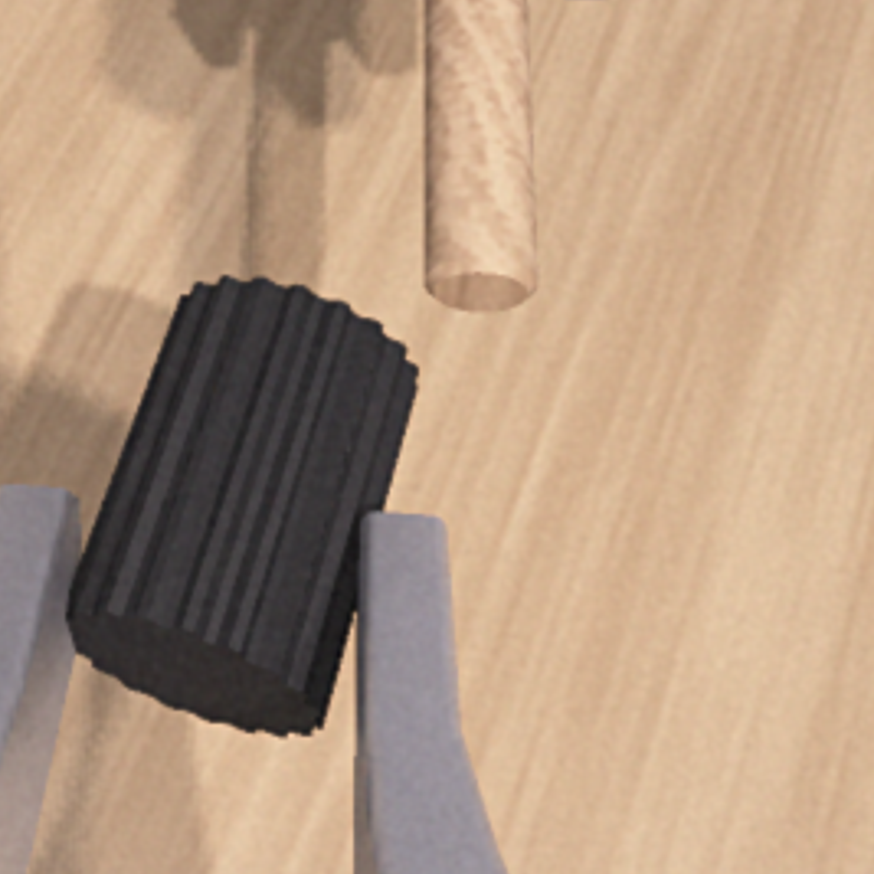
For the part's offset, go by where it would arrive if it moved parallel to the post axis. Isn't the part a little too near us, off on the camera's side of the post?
Yes
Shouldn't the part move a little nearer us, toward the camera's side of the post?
No
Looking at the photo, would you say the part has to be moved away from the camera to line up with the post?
Yes
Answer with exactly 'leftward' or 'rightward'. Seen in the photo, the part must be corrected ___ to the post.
rightward
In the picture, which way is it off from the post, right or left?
left
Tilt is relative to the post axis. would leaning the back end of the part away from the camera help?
yes
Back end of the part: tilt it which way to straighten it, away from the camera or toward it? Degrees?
Away from the camera, 4°
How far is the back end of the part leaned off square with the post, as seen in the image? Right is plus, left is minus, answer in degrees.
-14°
